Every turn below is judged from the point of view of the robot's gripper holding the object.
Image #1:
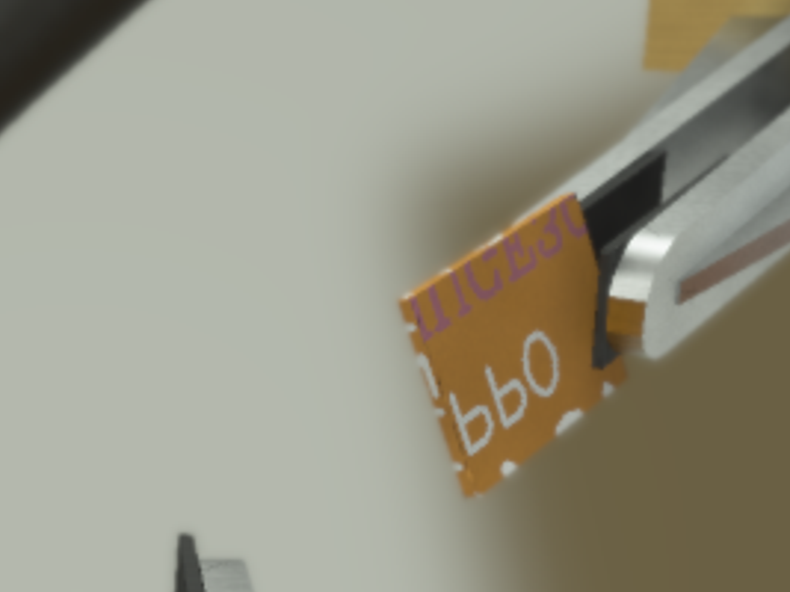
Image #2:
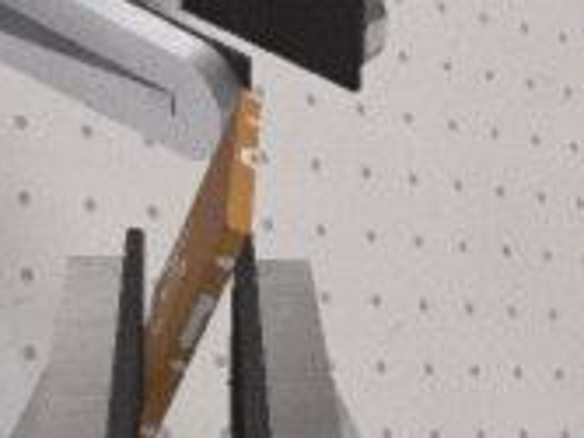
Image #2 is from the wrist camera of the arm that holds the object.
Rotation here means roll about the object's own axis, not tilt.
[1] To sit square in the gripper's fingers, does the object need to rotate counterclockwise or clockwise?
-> Counterclockwise
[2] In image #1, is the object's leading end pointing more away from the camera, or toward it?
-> Toward
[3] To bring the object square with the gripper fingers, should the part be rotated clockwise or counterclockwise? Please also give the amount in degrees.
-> Counterclockwise, 21°
